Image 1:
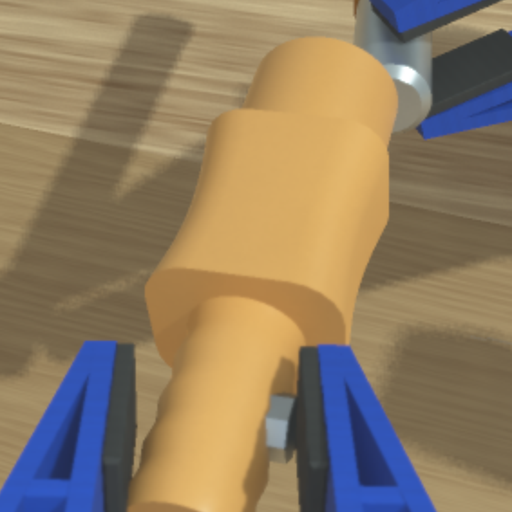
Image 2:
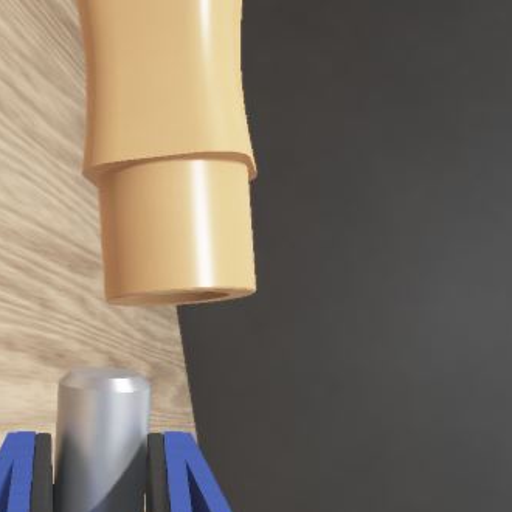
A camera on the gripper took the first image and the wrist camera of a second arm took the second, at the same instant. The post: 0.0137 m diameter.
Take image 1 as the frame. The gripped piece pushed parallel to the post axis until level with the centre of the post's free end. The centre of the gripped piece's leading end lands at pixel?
(329, 59)

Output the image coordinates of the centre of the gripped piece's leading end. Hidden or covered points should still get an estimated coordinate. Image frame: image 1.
(325, 94)

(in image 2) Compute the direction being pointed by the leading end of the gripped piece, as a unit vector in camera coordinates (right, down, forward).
[0.06, 1.00, -0.02]

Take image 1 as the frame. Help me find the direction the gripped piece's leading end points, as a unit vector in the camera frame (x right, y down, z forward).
[0.28, -0.75, 0.59]

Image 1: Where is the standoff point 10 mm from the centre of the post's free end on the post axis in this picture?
(387, 139)

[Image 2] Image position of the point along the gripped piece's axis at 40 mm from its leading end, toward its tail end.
(162, 34)

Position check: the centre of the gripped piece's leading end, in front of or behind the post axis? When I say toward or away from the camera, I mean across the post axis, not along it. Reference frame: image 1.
In front

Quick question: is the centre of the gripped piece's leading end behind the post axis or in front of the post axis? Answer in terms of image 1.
In front

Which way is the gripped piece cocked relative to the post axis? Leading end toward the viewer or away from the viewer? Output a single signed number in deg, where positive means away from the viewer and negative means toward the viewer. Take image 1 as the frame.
-10

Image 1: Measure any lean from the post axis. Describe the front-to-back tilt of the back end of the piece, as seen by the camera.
Leaning away from the camera

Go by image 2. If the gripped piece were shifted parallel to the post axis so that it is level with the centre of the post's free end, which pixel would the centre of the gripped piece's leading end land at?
(175, 368)

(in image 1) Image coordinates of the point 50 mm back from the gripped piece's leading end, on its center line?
(244, 342)

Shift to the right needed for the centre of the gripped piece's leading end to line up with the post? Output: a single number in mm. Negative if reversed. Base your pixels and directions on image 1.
+10

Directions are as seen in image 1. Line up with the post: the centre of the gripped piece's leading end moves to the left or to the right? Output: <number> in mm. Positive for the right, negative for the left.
+10

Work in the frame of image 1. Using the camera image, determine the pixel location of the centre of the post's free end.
(389, 105)

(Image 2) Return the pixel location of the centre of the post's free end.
(105, 372)

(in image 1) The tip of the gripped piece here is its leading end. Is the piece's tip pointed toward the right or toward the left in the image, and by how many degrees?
Toward the right, 8°

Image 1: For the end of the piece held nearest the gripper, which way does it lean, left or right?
left

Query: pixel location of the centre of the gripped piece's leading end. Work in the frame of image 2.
(180, 298)

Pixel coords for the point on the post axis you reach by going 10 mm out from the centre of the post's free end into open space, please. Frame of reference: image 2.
(109, 303)

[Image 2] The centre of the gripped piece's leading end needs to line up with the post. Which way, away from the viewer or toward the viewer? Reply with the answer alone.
Toward

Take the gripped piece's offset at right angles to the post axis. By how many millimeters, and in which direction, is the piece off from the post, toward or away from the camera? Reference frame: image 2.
8 mm away from the camera
